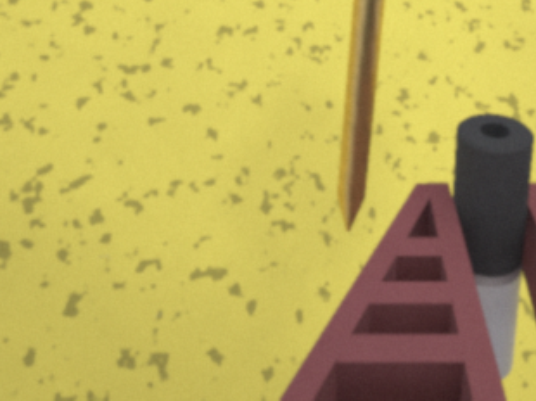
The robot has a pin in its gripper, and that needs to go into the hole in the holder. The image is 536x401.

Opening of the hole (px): (495, 130)
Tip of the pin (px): (347, 230)
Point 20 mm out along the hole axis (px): (504, 1)
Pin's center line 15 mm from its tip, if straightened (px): (348, 107)
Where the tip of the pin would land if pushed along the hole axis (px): (347, 245)
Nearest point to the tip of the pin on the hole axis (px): (495, 118)
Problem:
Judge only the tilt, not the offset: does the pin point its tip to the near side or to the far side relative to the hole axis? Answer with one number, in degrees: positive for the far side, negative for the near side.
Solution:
1
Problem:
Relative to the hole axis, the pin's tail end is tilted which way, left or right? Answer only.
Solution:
Right
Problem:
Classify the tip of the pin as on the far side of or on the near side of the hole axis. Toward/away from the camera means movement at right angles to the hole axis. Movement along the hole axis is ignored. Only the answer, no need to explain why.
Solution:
Near side
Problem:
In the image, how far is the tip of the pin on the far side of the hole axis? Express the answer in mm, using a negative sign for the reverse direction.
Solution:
-28
